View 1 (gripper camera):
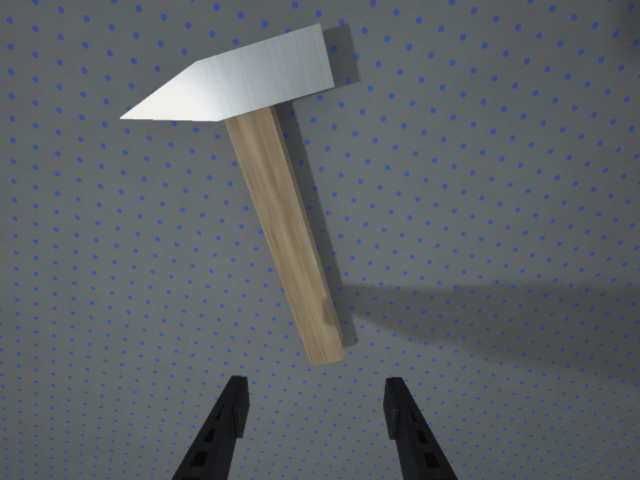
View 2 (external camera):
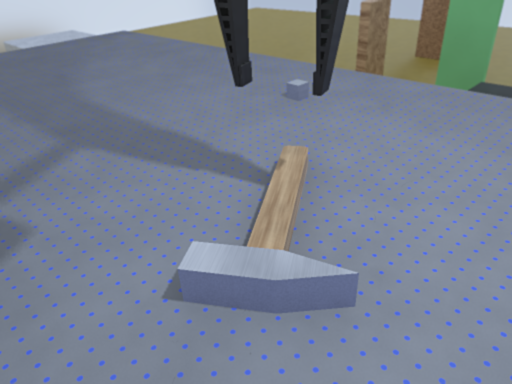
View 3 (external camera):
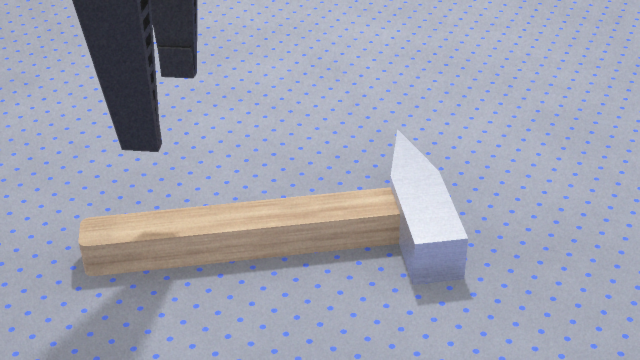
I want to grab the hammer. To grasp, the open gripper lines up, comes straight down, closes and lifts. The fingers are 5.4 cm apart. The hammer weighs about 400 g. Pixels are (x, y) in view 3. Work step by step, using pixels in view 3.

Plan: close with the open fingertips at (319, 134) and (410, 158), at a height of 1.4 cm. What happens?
Way in: a finger hits the hammer at (410, 142).
Answer: A finger hits the hammer on the way in.
